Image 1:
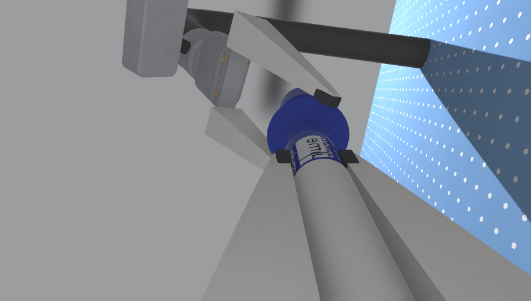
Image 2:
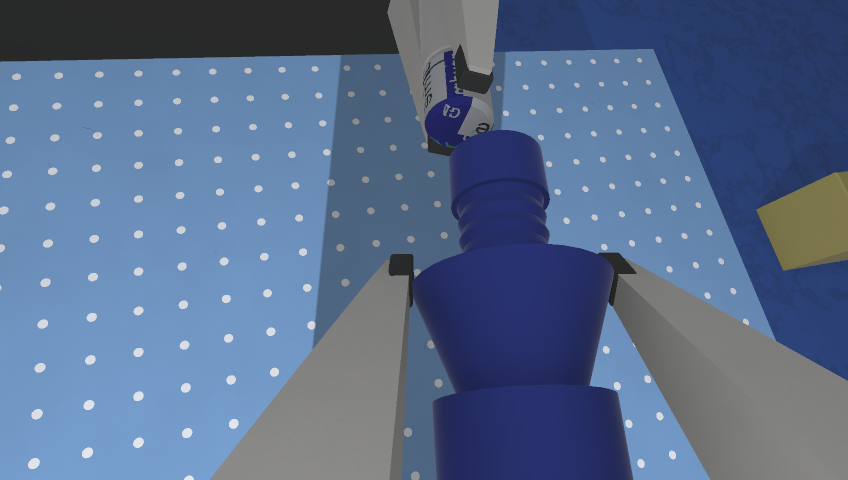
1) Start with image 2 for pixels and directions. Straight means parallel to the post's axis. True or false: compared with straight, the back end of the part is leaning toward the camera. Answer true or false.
false

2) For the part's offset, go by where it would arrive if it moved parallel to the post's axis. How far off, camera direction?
7.6 mm too far from the camera.

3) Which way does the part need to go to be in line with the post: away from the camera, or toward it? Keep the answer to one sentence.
It needs to go toward the camera.

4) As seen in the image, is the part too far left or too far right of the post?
Too far right

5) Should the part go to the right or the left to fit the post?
It should go to the left.
